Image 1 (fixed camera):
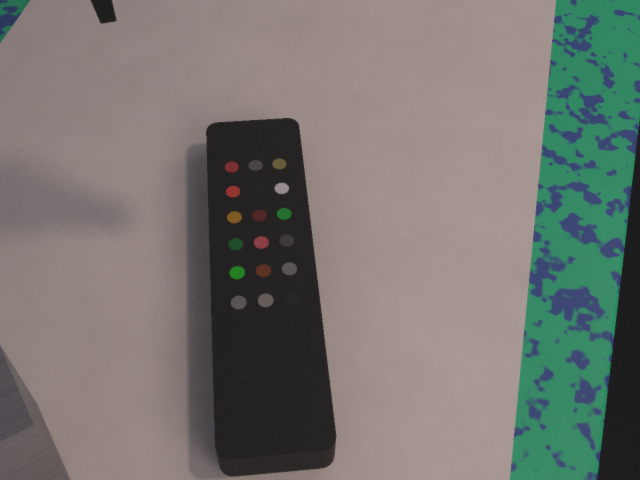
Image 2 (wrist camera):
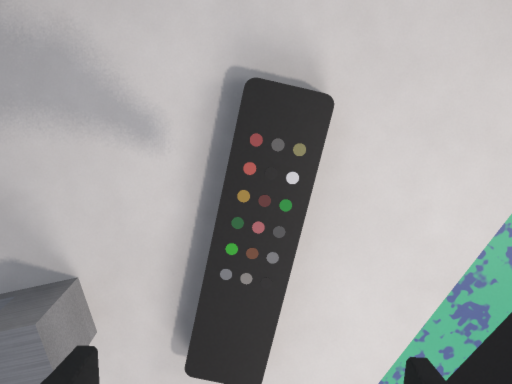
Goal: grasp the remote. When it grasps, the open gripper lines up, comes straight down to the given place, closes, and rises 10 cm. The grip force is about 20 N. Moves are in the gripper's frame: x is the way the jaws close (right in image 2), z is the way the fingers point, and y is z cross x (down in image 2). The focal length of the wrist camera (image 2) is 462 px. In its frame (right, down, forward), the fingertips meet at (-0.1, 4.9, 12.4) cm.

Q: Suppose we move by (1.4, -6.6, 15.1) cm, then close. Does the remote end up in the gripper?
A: Yes.

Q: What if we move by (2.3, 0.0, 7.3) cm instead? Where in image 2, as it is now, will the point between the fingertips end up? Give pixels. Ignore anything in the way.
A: (310, 267)
